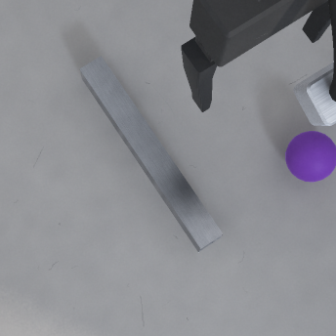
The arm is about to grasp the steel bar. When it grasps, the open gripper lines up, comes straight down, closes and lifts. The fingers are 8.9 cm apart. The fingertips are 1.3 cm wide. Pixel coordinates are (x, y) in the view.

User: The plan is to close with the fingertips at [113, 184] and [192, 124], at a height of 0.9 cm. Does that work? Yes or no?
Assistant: Yes
